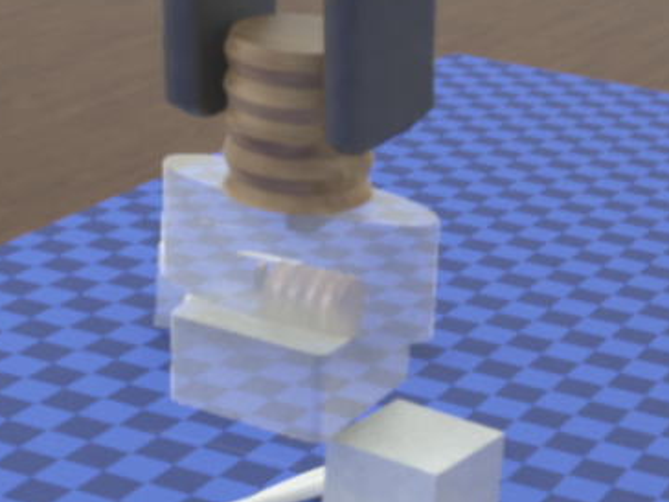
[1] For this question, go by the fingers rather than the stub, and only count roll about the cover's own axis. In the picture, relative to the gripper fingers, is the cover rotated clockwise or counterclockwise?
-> It's rotated counterclockwise.
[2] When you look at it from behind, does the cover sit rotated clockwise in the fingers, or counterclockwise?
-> counterclockwise
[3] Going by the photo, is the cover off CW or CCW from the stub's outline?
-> It's off 4° CCW.
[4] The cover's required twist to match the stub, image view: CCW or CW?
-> CW
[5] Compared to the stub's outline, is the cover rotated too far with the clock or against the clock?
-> against
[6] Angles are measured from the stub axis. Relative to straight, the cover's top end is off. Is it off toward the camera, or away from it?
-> toward
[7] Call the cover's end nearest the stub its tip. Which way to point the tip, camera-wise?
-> Toward the camera.
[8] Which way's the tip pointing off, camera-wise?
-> Away from the camera.
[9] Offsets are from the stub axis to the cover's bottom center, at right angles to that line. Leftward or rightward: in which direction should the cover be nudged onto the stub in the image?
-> Rightward
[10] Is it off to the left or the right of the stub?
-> left
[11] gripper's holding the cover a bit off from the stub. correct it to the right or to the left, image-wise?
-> to the right
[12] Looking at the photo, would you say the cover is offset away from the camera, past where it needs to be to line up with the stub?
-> Yes
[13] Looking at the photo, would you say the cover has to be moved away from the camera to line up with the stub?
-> No
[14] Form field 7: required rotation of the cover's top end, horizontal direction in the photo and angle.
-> Right, 2°
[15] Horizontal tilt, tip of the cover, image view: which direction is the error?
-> Right
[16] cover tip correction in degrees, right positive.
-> -2
